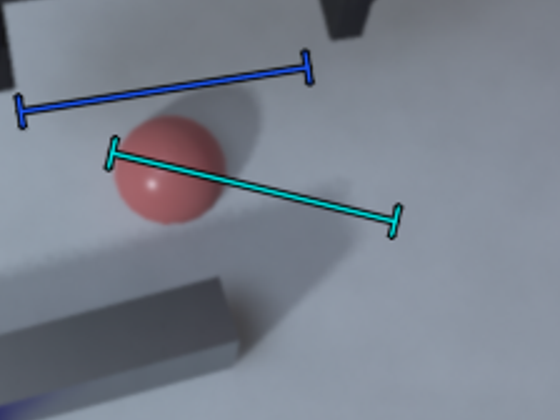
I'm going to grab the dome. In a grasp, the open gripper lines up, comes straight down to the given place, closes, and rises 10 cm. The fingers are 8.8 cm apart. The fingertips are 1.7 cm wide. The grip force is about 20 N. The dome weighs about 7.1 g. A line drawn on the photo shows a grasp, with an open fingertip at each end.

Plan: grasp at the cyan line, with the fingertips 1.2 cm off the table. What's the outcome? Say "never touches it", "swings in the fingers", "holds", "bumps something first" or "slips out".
slips out
